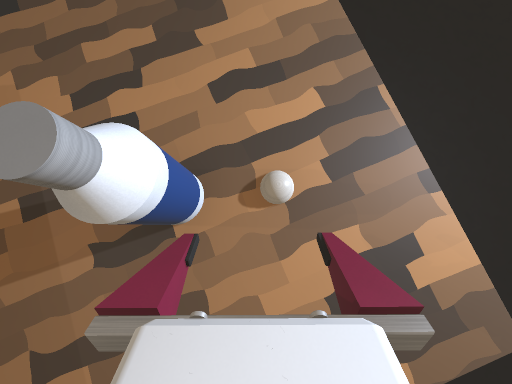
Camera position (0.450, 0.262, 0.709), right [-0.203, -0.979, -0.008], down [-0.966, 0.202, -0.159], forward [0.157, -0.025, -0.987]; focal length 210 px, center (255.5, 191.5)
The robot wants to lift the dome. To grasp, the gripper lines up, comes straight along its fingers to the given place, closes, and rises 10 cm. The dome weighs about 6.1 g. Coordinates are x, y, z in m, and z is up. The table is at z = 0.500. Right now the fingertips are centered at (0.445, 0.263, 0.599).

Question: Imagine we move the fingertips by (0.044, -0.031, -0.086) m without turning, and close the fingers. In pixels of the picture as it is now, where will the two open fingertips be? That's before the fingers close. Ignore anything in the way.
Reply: (249, 179) and (312, 178)

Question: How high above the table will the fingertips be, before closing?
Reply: 0.013 m

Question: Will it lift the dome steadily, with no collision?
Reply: No.

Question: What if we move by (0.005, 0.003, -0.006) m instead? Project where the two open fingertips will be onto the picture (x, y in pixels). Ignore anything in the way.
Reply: (194, 227) and (304, 226)

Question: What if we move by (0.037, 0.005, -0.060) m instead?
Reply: (206, 188) and (279, 187)

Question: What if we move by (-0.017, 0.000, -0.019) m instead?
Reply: (212, 264) and (314, 263)

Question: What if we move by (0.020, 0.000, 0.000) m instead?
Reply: (193, 199) and (307, 198)

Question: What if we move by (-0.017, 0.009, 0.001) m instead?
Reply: (187, 274) and (308, 273)

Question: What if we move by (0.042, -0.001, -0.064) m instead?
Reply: (213, 182) and (284, 181)

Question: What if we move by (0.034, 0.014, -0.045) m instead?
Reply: (189, 192) and (270, 191)

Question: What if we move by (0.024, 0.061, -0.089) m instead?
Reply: (157, 219) and (221, 219)
